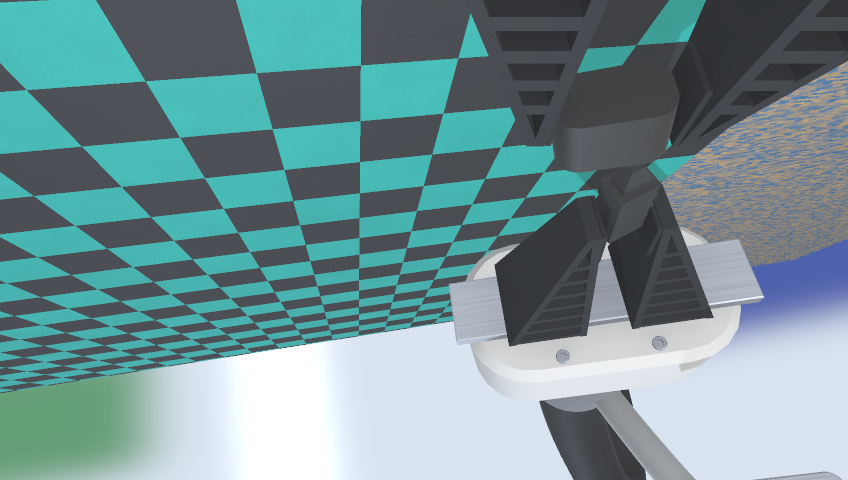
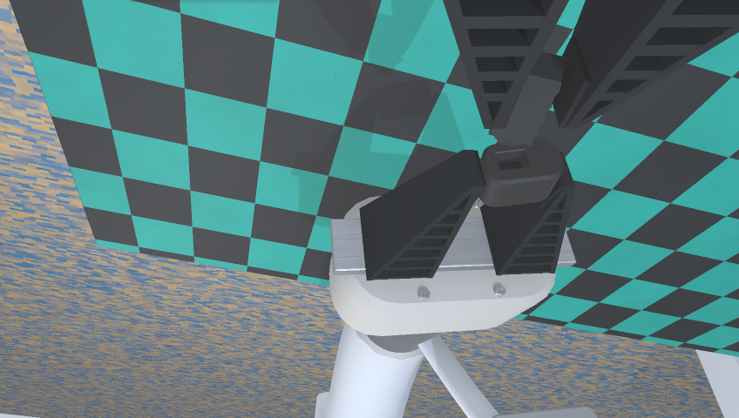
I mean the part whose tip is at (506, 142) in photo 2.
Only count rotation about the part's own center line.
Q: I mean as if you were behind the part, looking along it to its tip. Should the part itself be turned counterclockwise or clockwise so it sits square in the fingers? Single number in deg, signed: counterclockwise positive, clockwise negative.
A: +20
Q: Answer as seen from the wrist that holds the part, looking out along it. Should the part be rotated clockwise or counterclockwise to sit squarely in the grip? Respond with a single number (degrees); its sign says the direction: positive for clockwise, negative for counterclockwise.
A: -20
